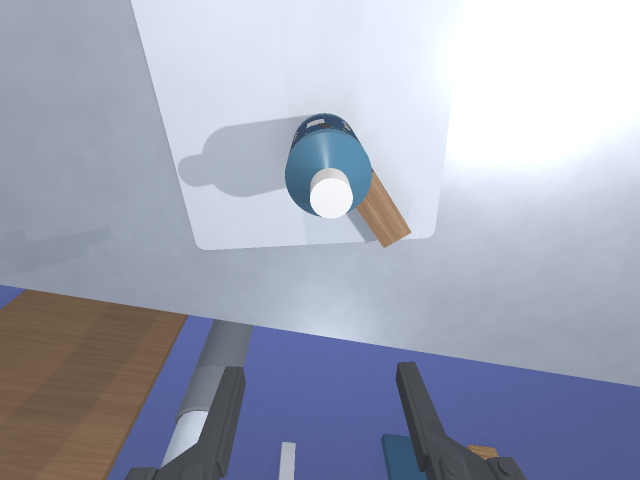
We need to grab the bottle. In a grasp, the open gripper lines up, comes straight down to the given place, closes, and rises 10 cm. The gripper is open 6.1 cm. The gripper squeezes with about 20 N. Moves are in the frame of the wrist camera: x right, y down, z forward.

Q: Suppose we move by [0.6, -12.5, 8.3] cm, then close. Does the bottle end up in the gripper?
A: No

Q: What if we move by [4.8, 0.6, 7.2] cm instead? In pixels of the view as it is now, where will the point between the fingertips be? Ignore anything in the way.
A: [396, 334]

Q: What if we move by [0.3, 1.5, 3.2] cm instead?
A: [327, 376]

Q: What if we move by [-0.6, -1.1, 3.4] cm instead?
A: [308, 323]

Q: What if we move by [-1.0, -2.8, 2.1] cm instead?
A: [299, 293]
